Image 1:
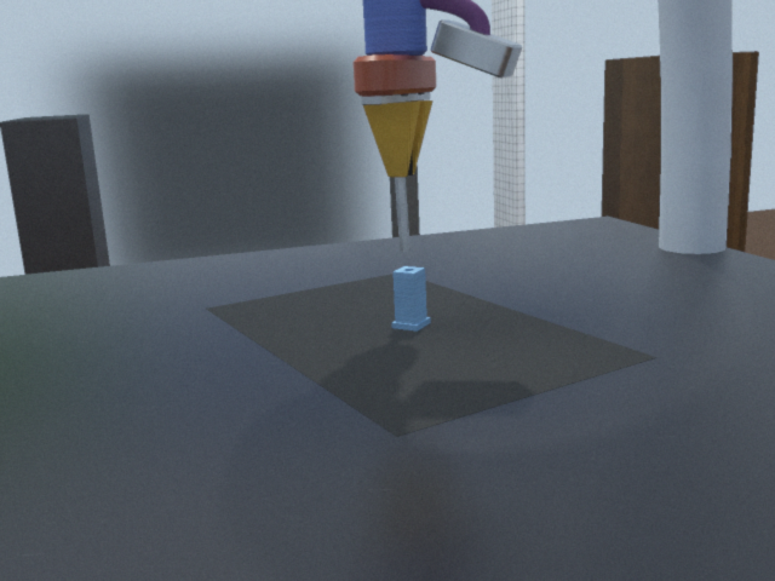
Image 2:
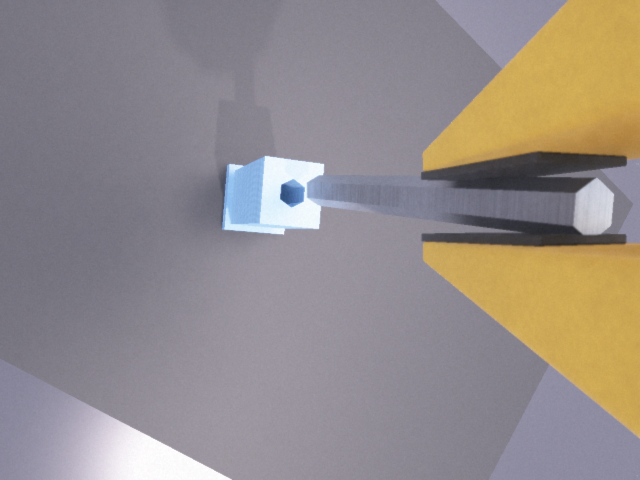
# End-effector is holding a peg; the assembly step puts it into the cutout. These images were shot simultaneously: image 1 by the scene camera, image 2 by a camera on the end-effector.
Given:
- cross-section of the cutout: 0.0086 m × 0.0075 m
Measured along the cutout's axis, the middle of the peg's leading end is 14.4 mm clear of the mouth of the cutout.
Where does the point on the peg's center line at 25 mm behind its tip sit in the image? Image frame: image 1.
(402, 219)
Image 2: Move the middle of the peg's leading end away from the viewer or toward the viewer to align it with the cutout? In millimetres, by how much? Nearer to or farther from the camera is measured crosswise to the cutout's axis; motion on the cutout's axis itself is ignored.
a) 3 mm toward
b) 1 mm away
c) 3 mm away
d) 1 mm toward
a
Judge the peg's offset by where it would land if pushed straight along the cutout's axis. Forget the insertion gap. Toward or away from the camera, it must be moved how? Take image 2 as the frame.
Toward the camera
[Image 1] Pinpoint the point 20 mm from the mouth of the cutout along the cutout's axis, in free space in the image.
(408, 244)
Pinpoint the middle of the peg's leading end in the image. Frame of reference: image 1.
(405, 251)
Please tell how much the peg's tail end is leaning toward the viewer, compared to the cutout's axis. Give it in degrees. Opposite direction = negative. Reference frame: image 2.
-3
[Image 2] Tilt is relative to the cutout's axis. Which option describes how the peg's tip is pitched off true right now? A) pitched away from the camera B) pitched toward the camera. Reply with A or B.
B
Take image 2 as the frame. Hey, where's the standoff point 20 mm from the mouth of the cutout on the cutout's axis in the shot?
(316, 188)
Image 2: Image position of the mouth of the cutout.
(292, 193)
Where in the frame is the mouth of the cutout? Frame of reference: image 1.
(409, 269)
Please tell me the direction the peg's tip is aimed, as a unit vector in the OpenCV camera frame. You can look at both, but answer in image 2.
[-0.43, -0.12, 0.89]
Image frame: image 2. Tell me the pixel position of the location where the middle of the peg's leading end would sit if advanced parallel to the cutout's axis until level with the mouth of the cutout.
(301, 193)
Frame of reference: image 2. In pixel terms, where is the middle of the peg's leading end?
(318, 190)
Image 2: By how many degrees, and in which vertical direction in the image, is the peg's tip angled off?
6° up
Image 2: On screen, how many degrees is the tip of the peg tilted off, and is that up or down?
6°, up
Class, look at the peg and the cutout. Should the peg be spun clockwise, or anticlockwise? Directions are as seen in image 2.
clockwise
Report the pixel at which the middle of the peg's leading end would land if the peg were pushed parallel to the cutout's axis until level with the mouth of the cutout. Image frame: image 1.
(406, 269)
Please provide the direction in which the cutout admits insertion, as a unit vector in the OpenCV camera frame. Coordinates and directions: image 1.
[0.05, 0.97, 0.25]
